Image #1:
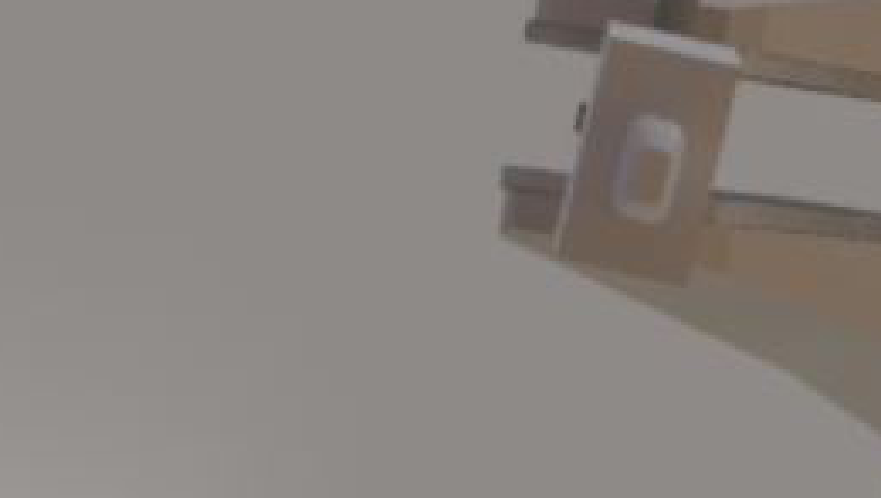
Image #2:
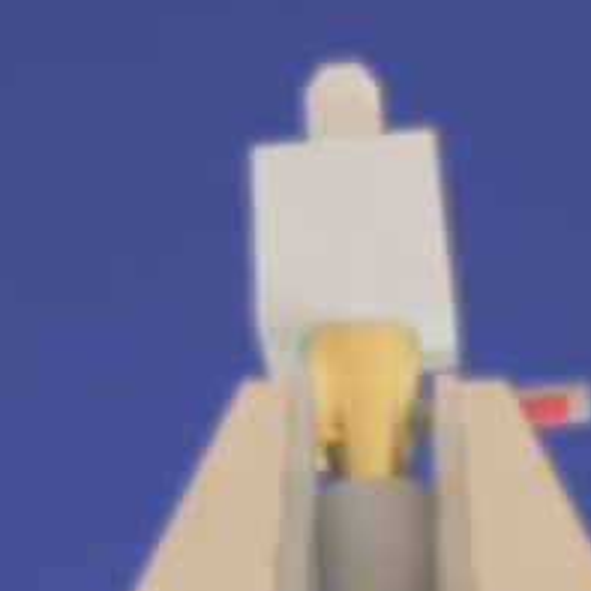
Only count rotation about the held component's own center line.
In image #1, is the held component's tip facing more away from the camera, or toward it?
Toward
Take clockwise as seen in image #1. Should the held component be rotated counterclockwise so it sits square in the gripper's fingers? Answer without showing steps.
Yes
